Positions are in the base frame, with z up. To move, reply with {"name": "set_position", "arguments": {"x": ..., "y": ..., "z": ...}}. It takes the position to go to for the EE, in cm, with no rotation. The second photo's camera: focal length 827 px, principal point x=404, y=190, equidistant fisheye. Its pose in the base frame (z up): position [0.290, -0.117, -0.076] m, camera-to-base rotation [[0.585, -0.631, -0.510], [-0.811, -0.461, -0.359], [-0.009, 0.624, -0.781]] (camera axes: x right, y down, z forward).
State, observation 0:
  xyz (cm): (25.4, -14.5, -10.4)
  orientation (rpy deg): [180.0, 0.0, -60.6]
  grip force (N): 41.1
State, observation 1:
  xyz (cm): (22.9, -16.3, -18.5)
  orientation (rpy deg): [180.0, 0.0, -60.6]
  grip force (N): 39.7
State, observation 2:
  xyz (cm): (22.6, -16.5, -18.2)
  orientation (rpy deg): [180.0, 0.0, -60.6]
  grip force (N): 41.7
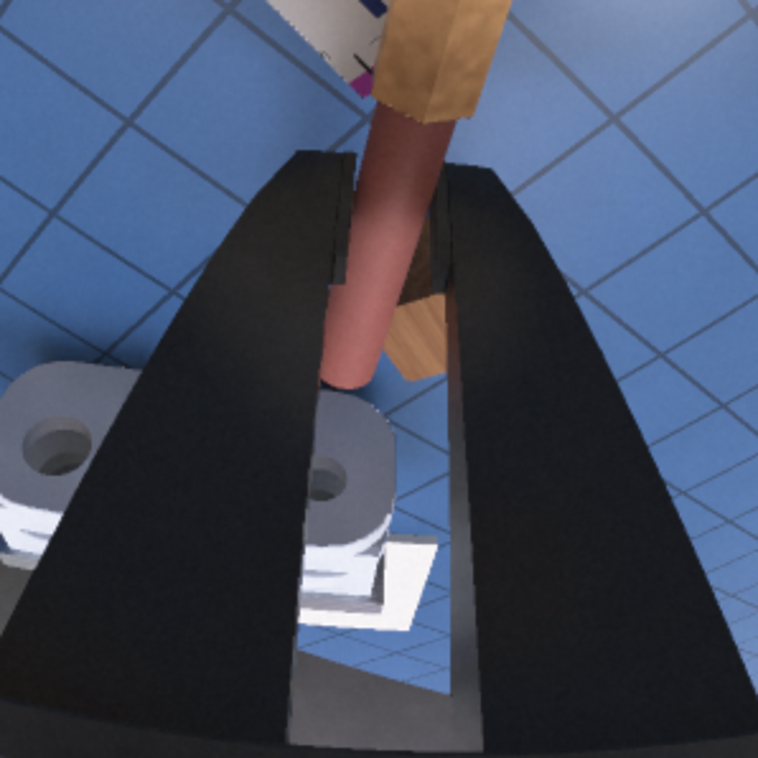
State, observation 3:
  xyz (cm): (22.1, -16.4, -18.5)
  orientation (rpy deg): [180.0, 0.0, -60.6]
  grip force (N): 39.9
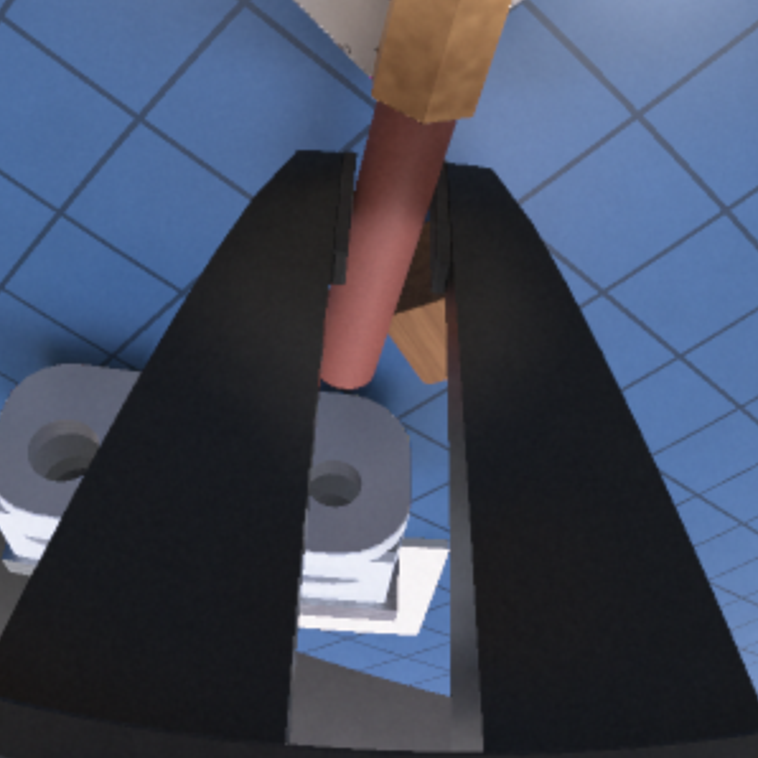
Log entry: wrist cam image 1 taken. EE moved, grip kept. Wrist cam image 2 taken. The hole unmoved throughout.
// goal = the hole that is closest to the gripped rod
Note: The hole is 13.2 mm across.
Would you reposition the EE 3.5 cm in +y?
{"name": "set_position", "arguments": {"x": 22.1, "y": -12.9, "z": -18.5}}
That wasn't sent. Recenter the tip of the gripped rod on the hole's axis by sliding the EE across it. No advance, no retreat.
{"name": "set_position", "arguments": {"x": 22.1, "y": -16.4, "z": -18.5}}
